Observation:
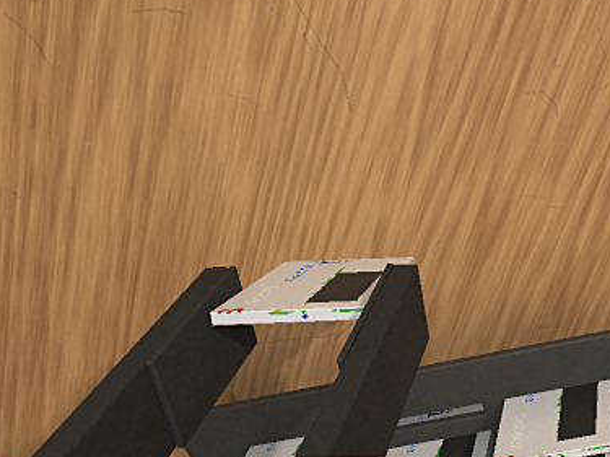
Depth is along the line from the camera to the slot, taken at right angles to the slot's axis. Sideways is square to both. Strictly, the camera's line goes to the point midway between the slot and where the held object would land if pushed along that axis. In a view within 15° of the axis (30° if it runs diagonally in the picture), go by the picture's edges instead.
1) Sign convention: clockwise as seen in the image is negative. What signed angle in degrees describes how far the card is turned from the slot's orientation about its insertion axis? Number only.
-12
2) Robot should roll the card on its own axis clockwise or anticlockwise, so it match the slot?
anticlockwise
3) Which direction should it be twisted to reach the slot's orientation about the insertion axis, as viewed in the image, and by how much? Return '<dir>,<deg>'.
counterclockwise,12
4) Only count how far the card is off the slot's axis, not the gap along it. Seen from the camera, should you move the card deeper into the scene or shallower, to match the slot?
Deeper
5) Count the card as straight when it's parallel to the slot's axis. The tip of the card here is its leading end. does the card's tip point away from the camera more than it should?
yes
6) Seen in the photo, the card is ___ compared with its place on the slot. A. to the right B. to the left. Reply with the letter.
B
